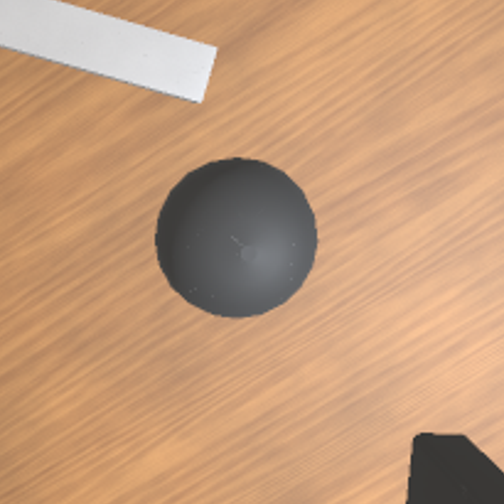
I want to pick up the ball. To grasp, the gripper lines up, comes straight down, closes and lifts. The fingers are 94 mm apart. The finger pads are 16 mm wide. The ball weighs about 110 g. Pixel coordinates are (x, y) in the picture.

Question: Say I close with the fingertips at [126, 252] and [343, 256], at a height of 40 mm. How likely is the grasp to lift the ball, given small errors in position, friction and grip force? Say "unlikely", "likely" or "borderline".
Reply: likely
